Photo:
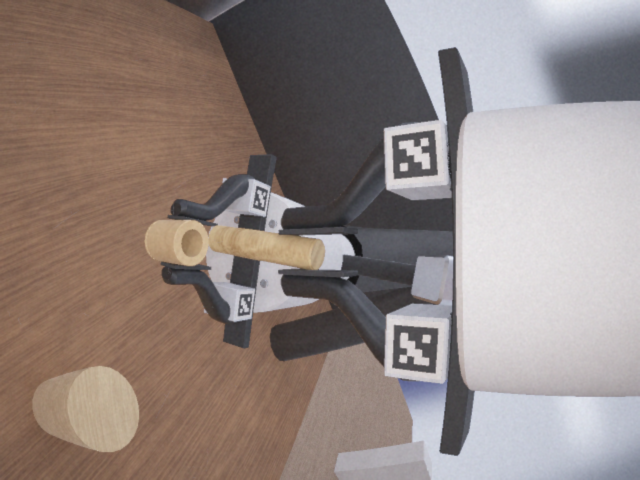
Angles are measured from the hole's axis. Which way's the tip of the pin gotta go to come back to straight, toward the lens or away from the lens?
Away
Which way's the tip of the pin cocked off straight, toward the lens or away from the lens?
Toward
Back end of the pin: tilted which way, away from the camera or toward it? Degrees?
Away from the camera, 3°
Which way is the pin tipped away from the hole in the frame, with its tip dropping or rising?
rising
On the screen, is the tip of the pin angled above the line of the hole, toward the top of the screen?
Yes
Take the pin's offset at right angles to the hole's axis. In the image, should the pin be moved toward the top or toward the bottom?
Bottom
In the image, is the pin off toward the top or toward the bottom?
Top
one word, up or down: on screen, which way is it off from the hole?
up
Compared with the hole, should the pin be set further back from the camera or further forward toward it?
Further forward
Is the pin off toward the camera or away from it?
away
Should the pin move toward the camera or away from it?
toward
